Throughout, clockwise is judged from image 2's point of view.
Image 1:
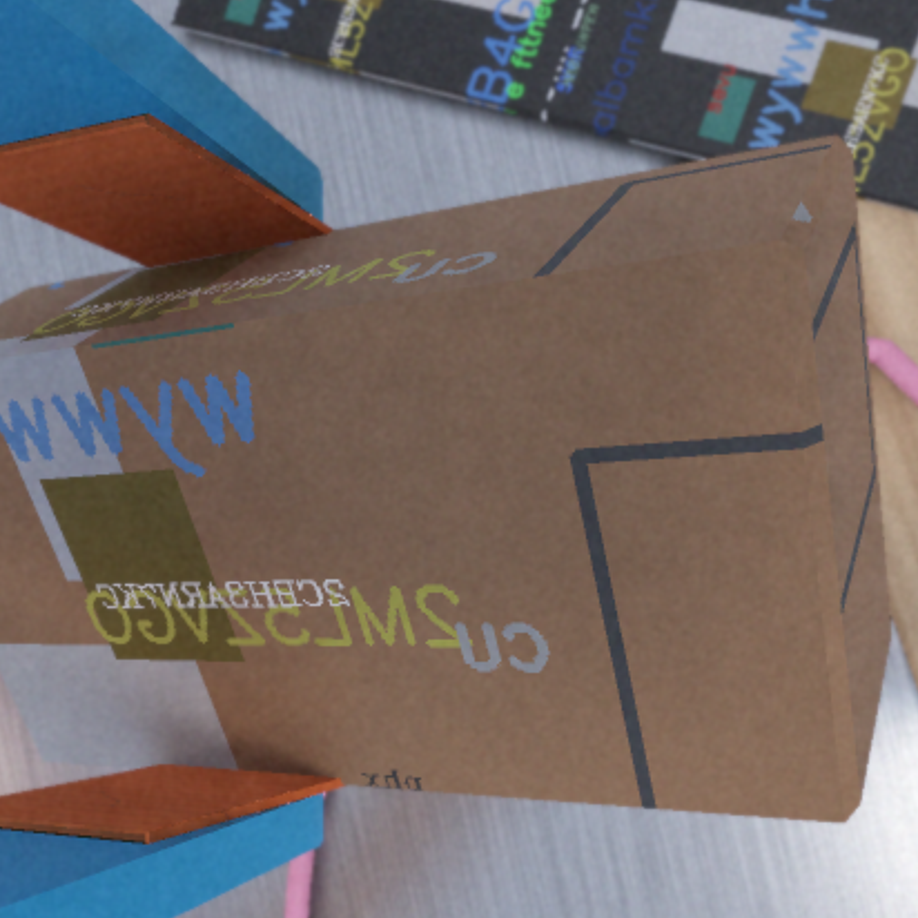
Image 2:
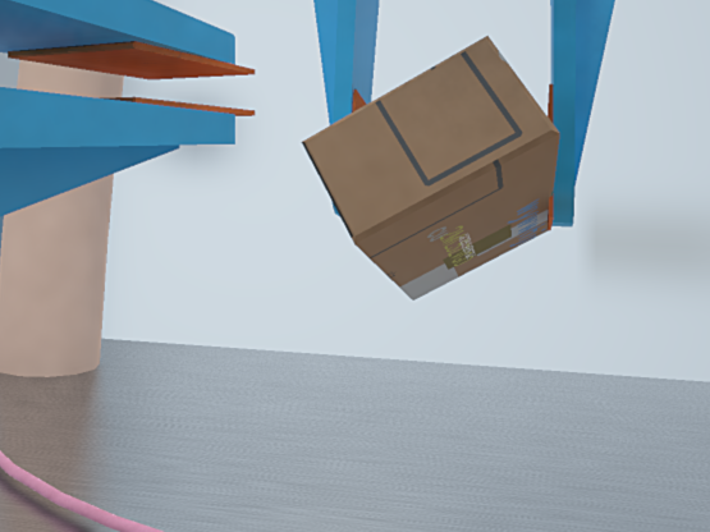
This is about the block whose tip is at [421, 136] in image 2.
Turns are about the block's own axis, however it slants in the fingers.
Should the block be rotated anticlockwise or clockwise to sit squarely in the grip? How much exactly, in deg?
32° clockwise

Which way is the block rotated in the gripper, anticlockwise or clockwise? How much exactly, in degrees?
32° anticlockwise
